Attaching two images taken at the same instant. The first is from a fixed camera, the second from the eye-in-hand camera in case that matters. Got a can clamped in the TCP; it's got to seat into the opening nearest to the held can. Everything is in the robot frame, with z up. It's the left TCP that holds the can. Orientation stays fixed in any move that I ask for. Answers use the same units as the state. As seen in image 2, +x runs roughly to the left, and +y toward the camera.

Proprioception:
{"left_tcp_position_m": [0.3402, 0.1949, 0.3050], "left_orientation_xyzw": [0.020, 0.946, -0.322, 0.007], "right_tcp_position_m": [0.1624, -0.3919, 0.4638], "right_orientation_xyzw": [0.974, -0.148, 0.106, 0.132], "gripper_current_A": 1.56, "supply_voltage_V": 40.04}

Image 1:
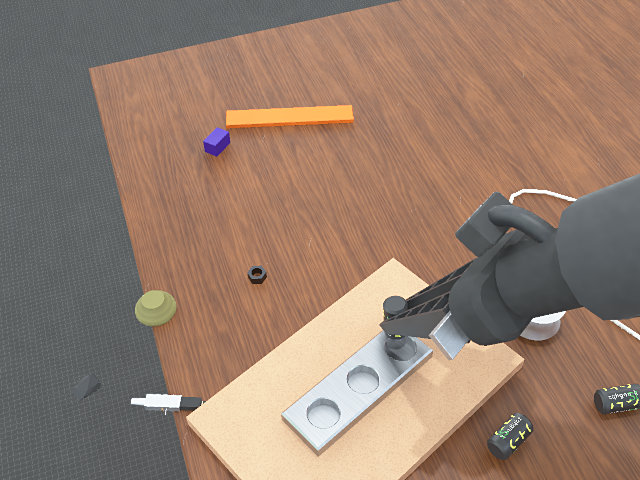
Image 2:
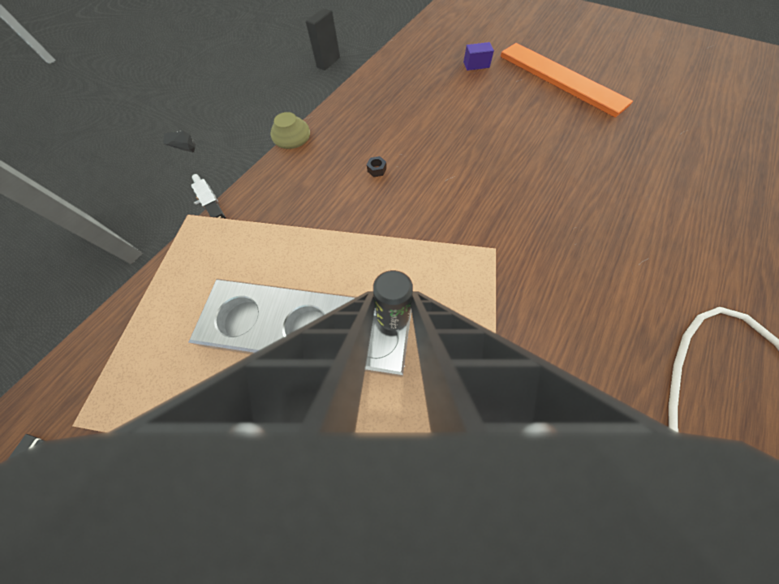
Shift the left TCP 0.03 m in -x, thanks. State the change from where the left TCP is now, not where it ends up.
[-0.0300, 0.0000, 0.0000]
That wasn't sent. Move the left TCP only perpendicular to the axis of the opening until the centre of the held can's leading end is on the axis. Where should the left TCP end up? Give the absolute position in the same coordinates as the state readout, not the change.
[0.3507, 0.2066, 0.3050]
